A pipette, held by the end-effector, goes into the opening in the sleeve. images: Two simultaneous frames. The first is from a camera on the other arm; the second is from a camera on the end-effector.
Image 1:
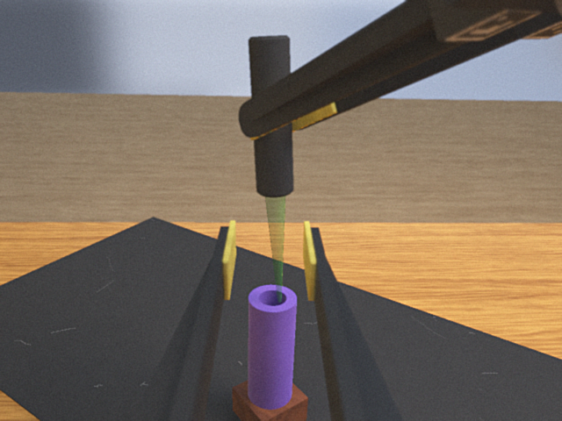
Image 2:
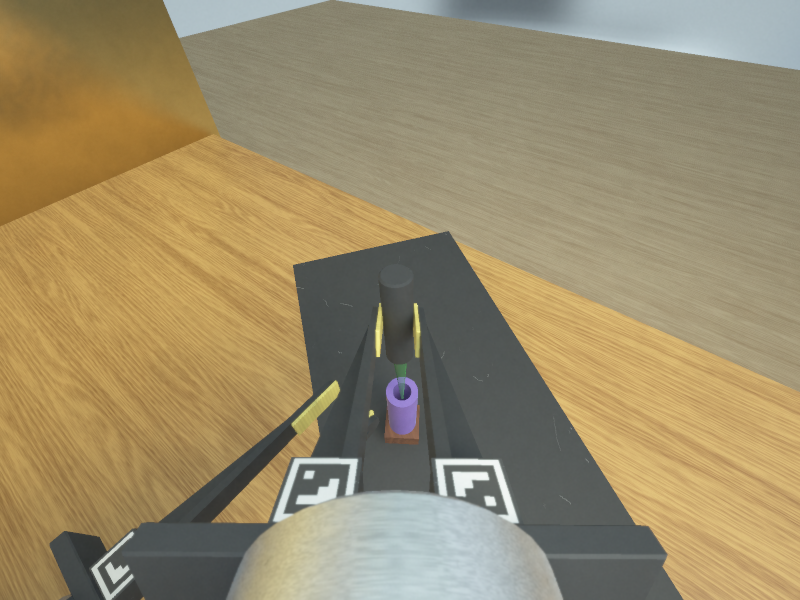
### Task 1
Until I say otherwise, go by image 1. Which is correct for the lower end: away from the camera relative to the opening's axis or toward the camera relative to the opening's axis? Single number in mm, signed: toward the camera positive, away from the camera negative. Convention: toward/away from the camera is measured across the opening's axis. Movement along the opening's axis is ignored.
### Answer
+3.7
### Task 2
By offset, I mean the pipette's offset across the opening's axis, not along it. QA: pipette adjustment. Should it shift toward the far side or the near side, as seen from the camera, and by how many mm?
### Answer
Far side, 3.7 mm
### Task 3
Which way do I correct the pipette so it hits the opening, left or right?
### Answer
left
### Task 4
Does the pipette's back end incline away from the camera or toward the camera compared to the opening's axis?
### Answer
away
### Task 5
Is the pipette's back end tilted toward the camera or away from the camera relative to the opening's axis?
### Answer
away
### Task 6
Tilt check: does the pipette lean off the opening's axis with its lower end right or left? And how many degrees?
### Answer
4° right
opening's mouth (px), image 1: (272, 297)
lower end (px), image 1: (279, 301)
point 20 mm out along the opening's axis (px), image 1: (273, 260)
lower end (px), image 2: (402, 397)
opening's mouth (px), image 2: (402, 391)
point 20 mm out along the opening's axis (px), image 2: (401, 378)
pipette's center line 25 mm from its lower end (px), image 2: (401, 378)
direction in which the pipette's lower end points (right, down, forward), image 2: [0.03, 0.69, 0.72]
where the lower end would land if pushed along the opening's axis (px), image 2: (402, 398)
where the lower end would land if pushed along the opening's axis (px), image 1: (279, 302)
